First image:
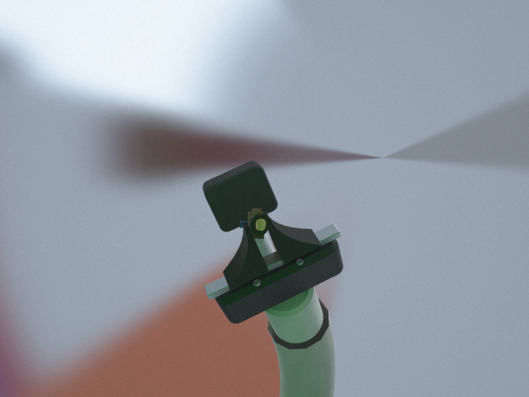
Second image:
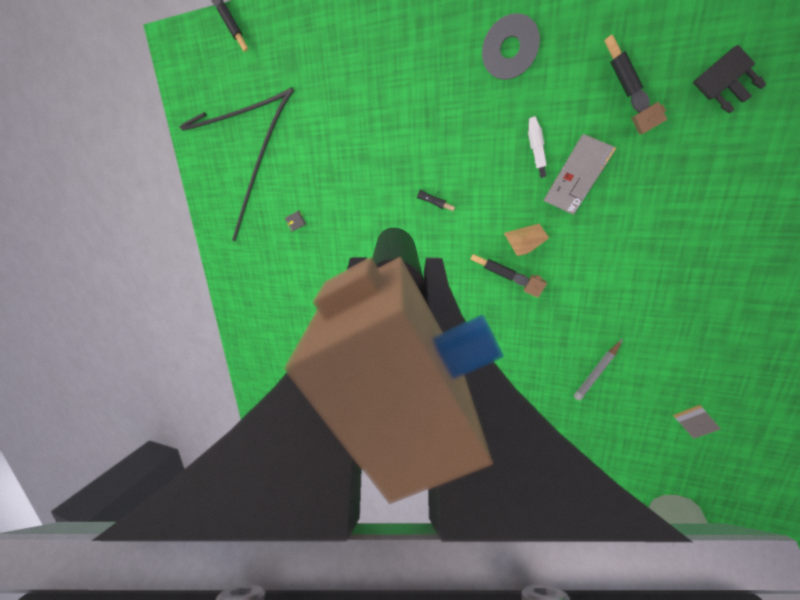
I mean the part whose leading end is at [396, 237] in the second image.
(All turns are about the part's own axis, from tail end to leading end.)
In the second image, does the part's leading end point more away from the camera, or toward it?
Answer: away

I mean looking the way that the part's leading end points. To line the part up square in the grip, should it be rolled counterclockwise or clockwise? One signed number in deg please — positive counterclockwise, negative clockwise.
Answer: -29.0
